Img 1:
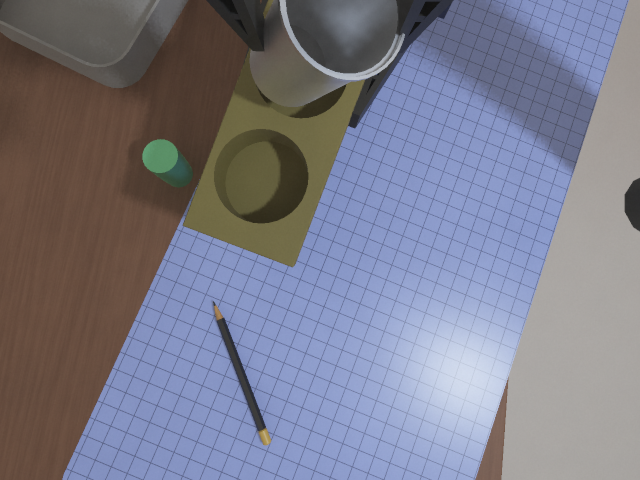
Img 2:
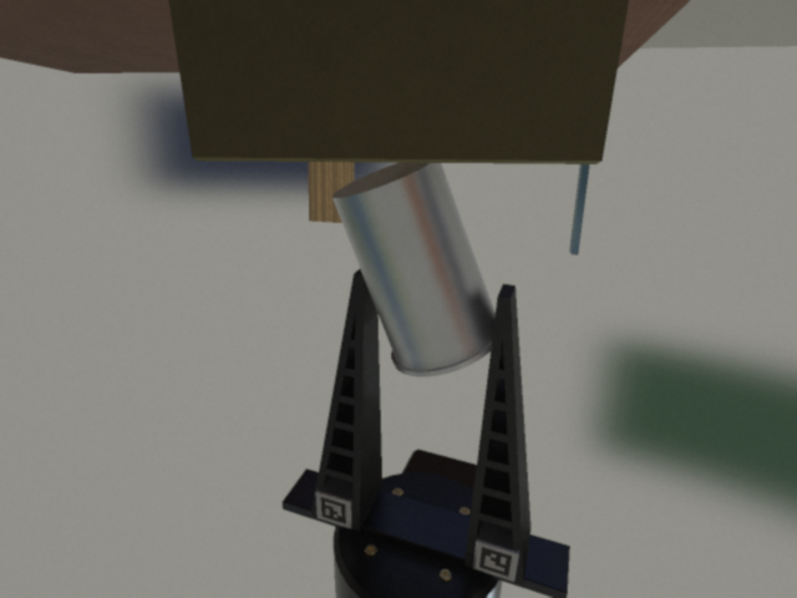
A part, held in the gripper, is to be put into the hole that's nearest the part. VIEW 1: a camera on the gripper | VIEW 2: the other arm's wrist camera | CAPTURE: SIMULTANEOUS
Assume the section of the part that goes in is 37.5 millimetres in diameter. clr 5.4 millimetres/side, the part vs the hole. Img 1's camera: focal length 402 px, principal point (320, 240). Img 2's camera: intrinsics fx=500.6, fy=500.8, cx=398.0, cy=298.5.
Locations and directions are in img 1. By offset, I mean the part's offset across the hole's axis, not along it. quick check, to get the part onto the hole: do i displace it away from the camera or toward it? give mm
away from the camera, 4 mm

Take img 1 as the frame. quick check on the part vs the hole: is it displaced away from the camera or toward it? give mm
toward the camera, 4 mm

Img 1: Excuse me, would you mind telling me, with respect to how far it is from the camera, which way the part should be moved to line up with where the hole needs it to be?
Farther from the camera

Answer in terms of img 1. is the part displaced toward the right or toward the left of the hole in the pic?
toward the left

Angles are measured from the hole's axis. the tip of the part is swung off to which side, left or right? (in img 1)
left

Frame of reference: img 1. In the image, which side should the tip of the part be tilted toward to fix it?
Right

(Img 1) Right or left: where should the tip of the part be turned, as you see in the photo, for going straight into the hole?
right

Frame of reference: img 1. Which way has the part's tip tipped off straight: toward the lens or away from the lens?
Away from the lens, by 9.7°.

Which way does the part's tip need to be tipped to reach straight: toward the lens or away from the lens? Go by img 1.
Toward the lens, by 9.7°.

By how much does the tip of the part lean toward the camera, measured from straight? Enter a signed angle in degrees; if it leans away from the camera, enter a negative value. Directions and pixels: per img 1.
-9.7°
